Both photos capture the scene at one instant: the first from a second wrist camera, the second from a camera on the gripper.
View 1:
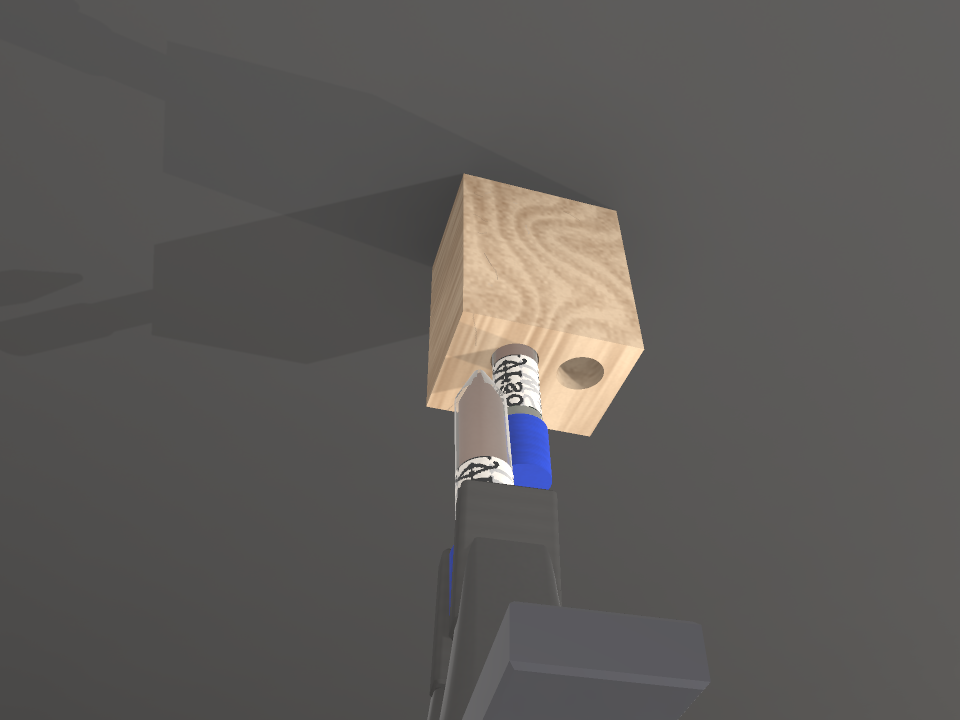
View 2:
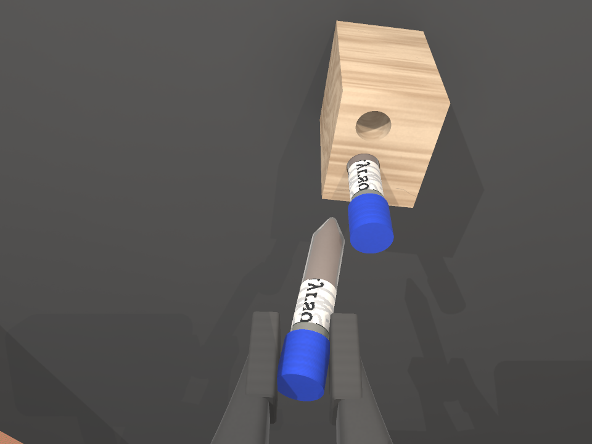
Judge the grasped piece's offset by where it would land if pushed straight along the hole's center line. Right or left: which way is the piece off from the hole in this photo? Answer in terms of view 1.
It's off to the left.
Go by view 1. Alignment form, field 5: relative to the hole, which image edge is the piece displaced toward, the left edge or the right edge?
Left edge
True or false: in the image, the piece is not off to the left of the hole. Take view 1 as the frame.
False
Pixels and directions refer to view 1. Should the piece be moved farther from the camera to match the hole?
Yes
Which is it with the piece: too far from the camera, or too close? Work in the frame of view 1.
Too close to the camera, 19 mm.
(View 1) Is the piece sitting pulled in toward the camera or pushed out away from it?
Pulled in toward the camera, 19 mm.
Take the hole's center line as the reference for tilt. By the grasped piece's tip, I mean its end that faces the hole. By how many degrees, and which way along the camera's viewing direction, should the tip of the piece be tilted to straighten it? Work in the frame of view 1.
9° toward the camera
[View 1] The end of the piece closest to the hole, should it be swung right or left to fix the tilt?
It should be swung right.
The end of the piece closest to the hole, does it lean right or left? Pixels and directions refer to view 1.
It leans left.
